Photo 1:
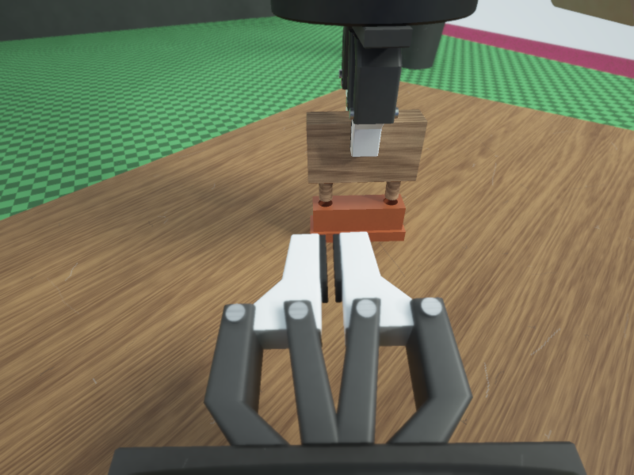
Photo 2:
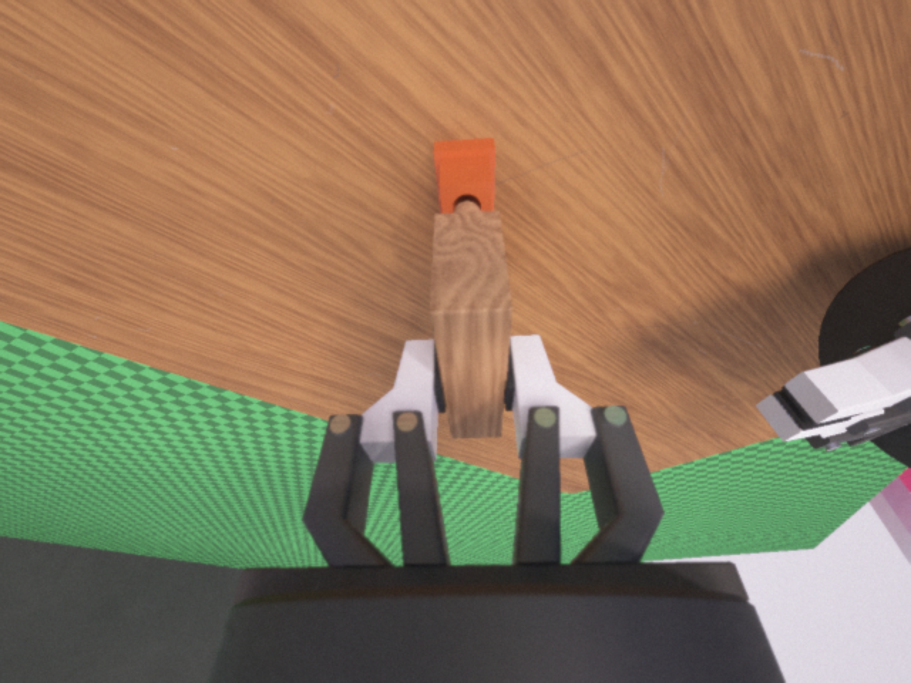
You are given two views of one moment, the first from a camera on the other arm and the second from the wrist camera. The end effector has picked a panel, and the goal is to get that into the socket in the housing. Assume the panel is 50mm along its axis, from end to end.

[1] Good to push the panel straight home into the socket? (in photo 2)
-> Yes. It's lined up and straight, so guide it straight in.
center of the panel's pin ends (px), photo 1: (358, 197)
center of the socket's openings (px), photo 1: (357, 202)
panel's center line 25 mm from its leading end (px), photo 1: (361, 160)
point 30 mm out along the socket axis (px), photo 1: (361, 156)
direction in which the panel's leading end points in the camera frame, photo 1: [0.02, 0.77, 0.64]
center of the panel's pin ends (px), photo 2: (469, 264)
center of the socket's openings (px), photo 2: (468, 259)
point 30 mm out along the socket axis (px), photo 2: (471, 324)
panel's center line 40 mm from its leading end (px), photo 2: (472, 359)
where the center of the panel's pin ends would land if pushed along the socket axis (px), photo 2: (468, 258)
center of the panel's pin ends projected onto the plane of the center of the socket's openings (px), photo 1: (358, 202)
